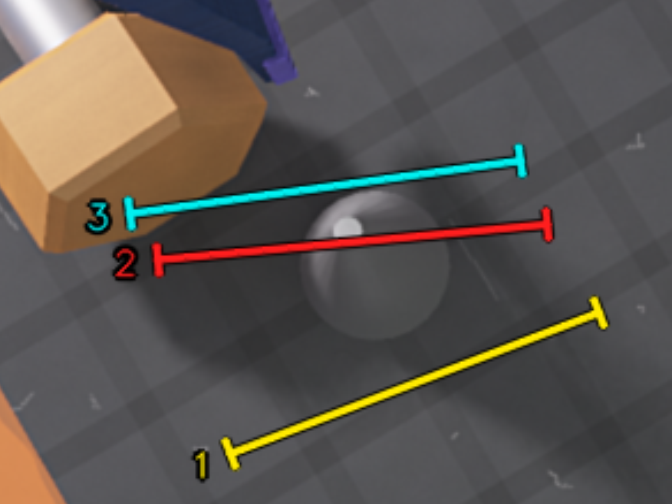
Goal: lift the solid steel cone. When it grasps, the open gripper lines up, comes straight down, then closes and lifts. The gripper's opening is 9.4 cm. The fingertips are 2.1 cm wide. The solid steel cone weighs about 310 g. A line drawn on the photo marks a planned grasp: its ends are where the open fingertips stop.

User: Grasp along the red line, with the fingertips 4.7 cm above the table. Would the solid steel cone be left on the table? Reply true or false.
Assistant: false
